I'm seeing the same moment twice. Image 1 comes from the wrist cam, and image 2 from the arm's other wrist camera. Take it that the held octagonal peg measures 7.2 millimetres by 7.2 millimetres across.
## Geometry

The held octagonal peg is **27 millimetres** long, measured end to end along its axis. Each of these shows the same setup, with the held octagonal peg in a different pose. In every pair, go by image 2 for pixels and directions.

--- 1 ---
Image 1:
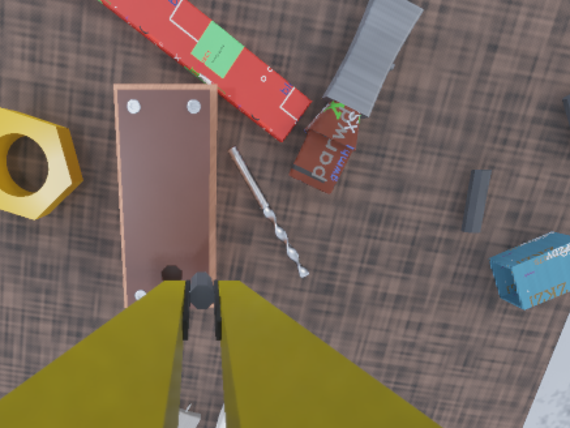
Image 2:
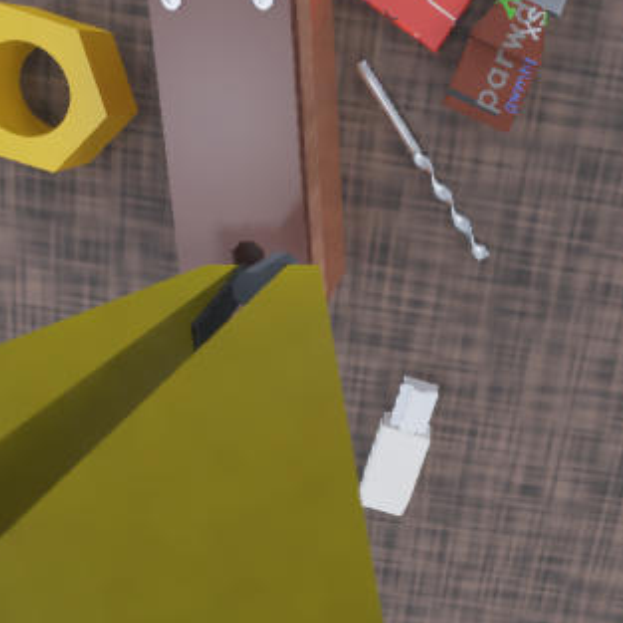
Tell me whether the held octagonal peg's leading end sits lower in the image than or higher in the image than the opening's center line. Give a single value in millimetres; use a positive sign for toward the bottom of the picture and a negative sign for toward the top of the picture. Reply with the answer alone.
-0.5
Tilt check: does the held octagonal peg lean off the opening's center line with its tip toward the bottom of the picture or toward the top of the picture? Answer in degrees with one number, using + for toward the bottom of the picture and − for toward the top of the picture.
6
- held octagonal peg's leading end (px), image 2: [282, 267]
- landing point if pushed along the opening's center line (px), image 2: [293, 255]
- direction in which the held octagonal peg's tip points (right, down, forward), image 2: [-0.01, -0.19, 0.98]

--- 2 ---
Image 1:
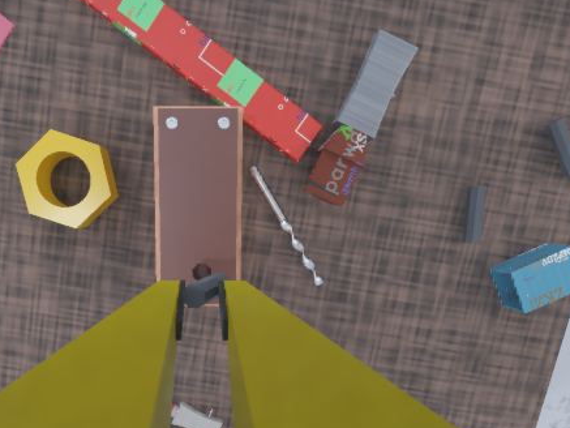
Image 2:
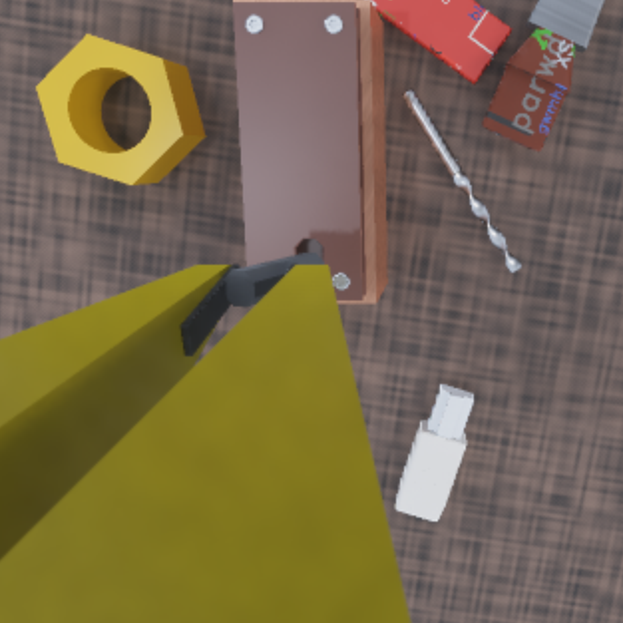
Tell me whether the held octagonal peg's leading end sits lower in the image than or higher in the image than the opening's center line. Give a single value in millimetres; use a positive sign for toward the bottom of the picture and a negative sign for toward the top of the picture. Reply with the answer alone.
-0.5
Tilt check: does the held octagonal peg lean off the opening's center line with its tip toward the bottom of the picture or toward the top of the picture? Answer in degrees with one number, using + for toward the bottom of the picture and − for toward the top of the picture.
0
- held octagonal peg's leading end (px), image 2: [311, 268]
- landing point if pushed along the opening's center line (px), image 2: [333, 251]
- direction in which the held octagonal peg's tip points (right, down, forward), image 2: [0.34, -0.18, 0.93]

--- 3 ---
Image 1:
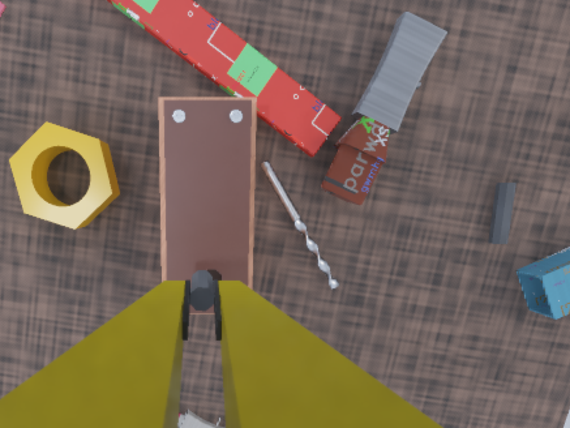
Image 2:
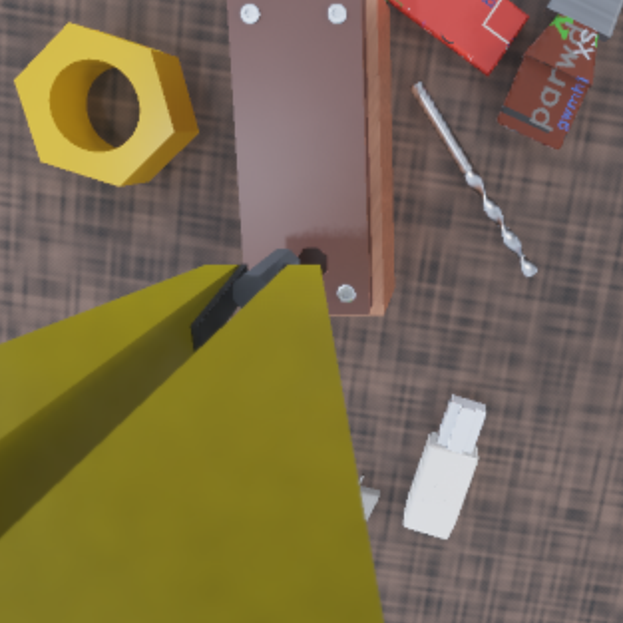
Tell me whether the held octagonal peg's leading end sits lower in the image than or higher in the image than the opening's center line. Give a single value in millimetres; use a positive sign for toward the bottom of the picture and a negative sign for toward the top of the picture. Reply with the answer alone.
-2.4
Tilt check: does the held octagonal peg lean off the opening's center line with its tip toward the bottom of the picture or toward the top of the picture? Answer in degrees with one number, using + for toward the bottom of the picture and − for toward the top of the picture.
-2
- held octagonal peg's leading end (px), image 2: [283, 264]
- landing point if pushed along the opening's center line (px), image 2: [296, 254]
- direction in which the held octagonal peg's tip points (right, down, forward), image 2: [0.00, -0.24, 0.97]

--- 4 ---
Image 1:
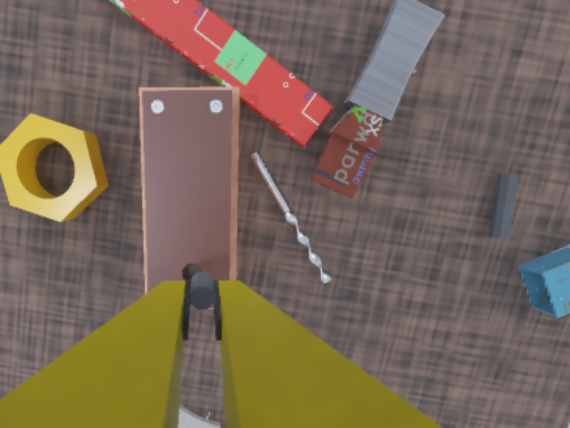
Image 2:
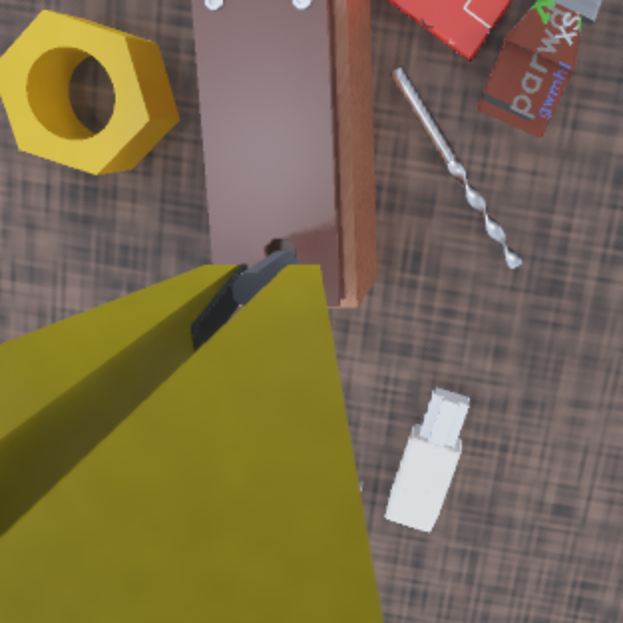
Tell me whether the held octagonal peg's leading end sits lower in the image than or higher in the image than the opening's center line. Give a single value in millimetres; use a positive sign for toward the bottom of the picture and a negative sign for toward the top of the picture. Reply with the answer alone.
0.4
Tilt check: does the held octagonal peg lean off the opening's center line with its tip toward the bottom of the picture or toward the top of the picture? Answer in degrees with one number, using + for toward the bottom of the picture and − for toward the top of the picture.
1
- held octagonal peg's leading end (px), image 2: [283, 266]
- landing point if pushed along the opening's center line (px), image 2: [296, 256]
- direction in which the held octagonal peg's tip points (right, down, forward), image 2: [0.00, -0.21, 0.98]

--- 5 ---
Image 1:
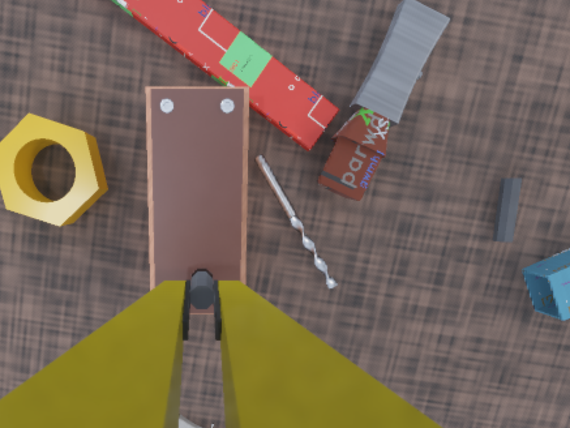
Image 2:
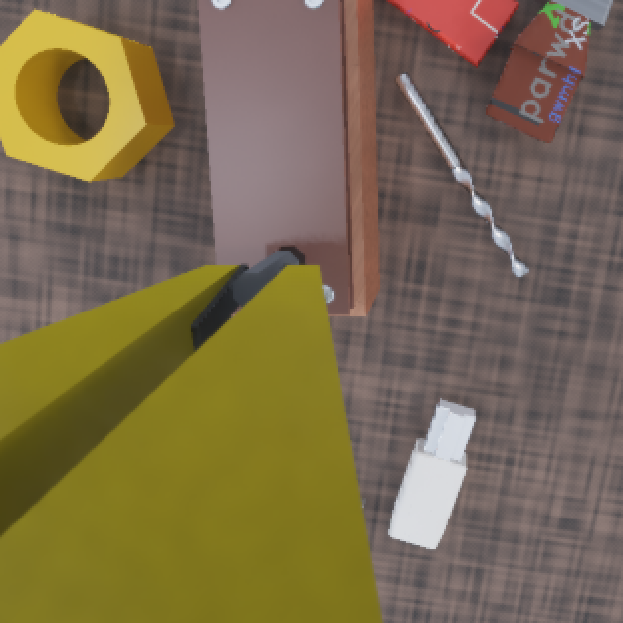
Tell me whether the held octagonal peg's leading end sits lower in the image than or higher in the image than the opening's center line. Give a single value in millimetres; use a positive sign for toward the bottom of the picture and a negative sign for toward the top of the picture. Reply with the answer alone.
0.0
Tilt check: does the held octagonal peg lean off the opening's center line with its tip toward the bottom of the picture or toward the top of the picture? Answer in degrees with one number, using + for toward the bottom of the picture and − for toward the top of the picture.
0
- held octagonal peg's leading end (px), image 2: [283, 266]
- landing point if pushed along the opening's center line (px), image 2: [288, 262]
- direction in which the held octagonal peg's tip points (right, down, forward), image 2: [0.00, -0.21, 0.98]

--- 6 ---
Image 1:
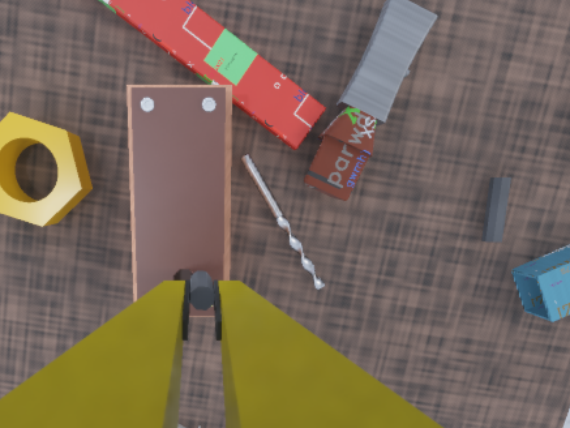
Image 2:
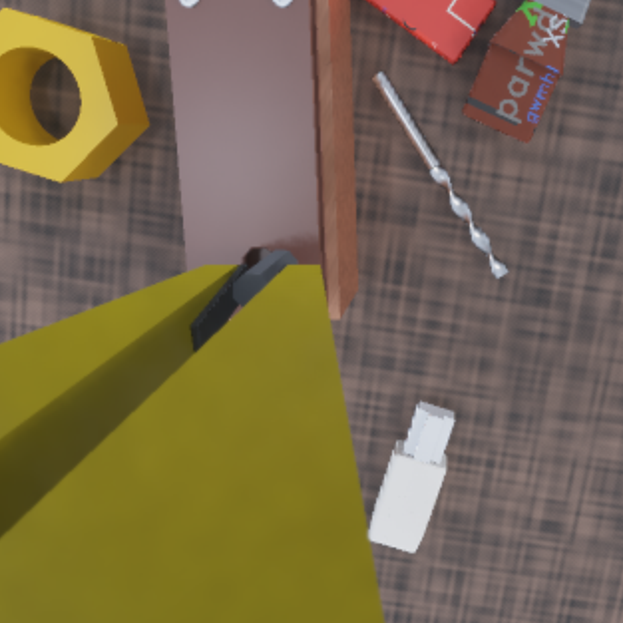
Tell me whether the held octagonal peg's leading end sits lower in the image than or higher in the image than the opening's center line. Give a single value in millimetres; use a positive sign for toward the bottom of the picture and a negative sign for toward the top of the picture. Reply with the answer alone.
-0.4
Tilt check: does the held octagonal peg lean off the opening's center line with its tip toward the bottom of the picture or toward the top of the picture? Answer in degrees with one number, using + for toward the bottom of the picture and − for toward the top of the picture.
-1
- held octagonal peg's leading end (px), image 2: [281, 265]
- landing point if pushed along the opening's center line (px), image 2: [284, 263]
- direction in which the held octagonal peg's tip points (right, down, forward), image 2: [-0.02, -0.23, 0.97]
